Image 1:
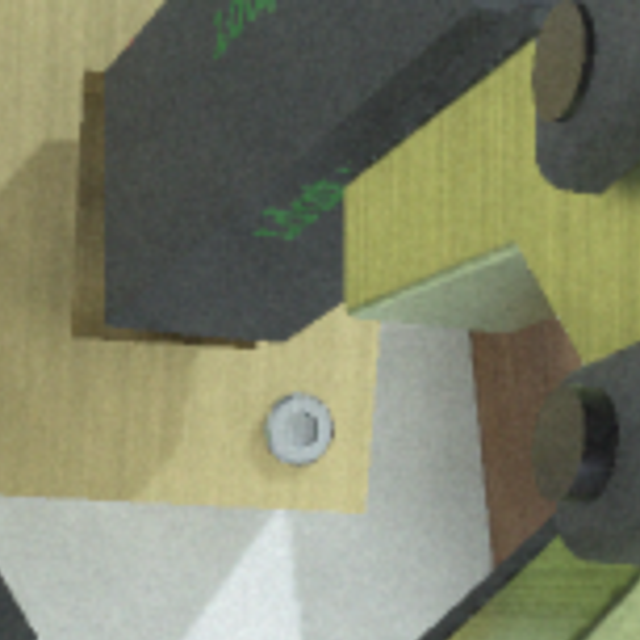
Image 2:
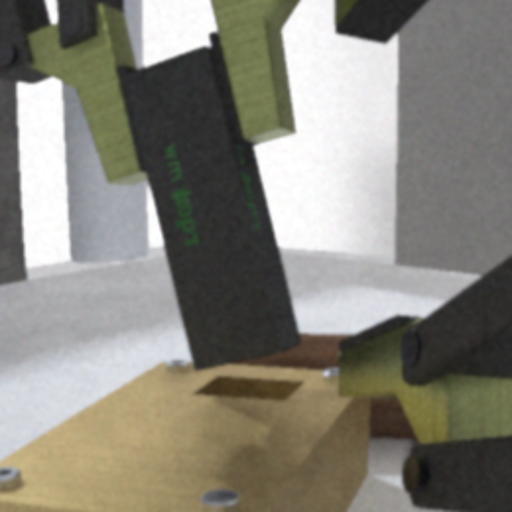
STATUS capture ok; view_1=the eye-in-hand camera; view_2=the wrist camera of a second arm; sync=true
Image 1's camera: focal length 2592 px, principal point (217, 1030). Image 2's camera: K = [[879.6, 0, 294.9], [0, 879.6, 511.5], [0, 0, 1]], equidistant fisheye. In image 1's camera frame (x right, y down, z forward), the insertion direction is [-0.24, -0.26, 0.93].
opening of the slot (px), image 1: (172, 213)
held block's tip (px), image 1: (193, 210)
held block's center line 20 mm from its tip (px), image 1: (307, 107)
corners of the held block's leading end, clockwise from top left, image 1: (102, 73), (282, 96), (282, 344), (102, 327)
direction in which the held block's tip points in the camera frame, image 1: [-0.34, 0.00, 0.94]
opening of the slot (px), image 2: (249, 387)
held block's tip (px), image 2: (249, 357)
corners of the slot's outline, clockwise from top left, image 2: (191, 394), (217, 375), (304, 381), (284, 401)
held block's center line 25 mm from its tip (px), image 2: (216, 220)
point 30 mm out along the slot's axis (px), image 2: (247, 219)
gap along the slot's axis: 5.4 mm
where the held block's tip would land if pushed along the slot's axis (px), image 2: (249, 387)
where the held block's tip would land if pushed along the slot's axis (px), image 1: (175, 213)

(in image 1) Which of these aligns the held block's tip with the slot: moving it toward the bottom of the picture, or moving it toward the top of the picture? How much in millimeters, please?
0.0 mm

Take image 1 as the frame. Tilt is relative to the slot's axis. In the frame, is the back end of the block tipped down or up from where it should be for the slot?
up
